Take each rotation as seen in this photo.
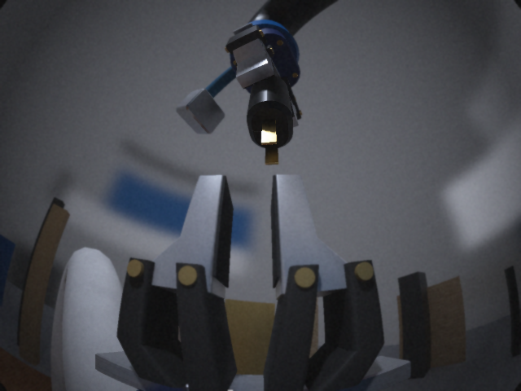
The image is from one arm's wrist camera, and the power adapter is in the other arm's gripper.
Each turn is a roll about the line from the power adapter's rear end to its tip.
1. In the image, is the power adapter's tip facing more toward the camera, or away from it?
toward
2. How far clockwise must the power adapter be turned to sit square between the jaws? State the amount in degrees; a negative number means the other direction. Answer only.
-18.5
